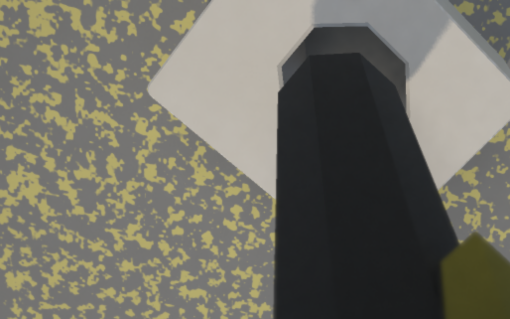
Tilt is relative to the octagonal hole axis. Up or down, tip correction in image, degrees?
Down 6°
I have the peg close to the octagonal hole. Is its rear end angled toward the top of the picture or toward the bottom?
Bottom
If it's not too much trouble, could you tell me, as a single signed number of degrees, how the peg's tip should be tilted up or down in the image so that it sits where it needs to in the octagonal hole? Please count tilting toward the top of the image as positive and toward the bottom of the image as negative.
-6°
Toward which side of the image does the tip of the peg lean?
Left
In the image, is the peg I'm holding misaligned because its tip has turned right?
No
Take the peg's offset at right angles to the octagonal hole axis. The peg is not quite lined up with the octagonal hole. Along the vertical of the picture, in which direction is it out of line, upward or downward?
Downward
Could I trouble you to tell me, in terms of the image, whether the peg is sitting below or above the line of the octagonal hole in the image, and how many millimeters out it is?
Below, 1.1 mm
